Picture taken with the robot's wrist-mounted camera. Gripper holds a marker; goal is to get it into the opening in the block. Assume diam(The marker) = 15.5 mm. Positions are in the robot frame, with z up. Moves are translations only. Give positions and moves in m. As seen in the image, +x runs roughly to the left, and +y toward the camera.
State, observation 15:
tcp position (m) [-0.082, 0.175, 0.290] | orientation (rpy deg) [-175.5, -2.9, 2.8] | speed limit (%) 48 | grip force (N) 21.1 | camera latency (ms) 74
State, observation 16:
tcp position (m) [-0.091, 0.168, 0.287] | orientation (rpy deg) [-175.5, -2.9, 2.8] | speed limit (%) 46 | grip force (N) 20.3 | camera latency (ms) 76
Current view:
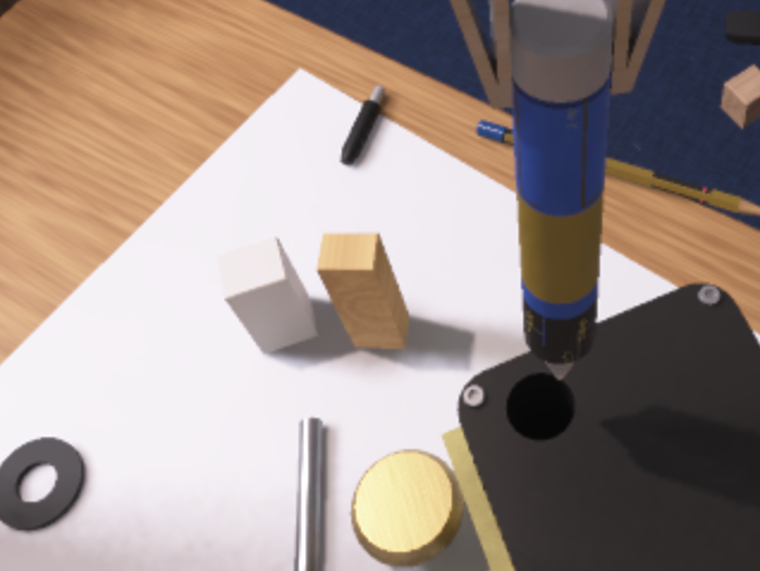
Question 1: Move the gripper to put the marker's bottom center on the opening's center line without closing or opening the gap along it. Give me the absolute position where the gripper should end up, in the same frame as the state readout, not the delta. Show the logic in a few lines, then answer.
Now at [-0.091, 0.168, 0.287]
Move by [0.005, 0.000, 0.000]
x: -0.091 + 0.005 = -0.086
y: 0.168 + 0.000 = 0.168
z: 0.287 + 0.000 = 0.287
Answer: [-0.086, 0.168, 0.287]
